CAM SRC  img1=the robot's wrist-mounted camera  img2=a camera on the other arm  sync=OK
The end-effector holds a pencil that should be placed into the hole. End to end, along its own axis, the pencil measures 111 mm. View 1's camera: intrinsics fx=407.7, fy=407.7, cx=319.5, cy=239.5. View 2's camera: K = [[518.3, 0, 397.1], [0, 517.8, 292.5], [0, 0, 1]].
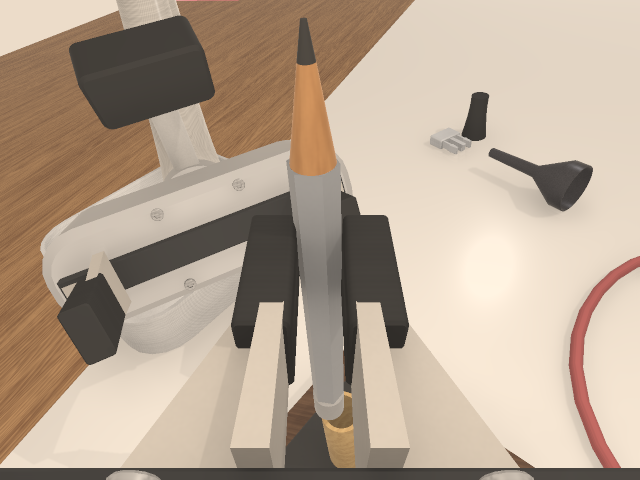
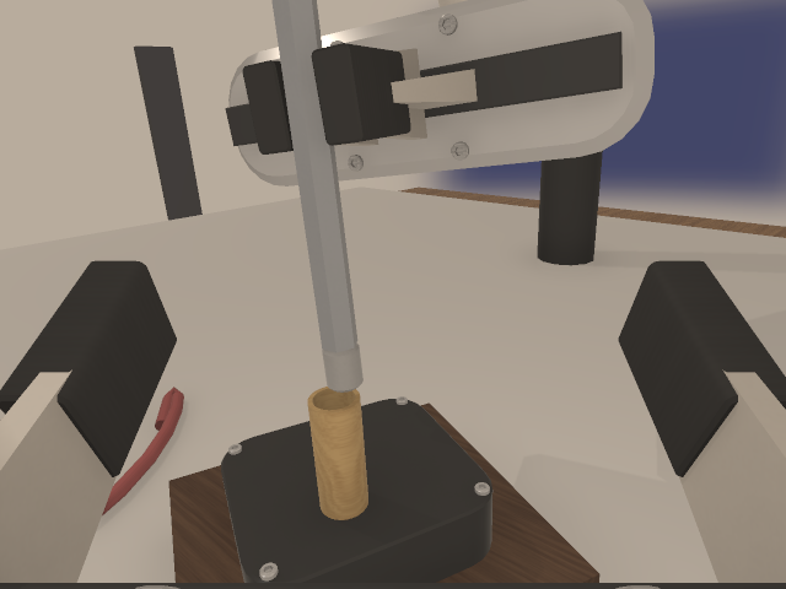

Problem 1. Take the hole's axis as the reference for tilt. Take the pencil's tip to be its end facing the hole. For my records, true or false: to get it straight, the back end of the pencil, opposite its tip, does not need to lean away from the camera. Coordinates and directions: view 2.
True
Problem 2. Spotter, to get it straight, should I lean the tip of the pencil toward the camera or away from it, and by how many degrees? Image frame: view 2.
Away from the camera, 2°
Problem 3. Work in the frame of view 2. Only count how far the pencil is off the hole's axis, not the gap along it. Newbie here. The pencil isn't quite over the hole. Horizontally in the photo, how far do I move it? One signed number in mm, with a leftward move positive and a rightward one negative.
+3 mm
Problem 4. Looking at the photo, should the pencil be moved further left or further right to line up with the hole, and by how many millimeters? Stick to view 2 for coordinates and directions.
Further left, 3 mm
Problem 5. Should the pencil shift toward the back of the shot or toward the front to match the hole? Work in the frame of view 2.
Toward the back
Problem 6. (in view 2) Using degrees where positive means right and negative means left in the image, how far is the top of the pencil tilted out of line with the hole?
-2°
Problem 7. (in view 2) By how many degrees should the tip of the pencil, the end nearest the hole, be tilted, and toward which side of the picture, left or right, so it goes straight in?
2° to the left
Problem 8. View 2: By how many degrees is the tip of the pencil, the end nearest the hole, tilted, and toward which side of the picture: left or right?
2° to the right
